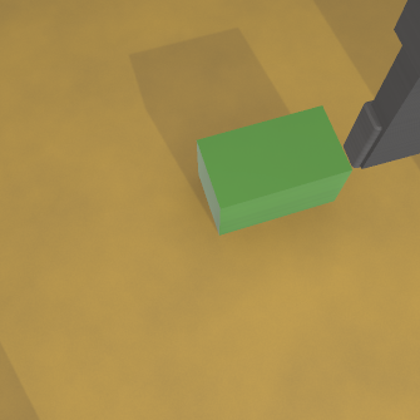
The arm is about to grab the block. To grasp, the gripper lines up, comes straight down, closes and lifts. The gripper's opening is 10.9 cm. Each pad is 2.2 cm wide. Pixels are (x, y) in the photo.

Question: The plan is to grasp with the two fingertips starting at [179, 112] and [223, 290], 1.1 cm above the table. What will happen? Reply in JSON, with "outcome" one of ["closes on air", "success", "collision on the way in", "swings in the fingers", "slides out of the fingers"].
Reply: {"outcome": "success"}
